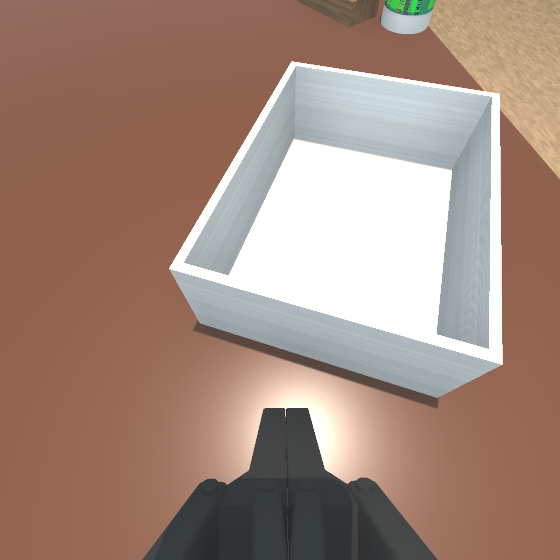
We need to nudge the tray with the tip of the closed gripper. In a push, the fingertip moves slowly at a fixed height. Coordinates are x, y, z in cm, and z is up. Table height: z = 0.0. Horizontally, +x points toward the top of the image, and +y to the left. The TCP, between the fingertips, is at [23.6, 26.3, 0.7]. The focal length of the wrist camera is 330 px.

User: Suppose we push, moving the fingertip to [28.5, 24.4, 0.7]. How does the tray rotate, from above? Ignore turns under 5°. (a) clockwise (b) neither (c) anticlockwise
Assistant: b
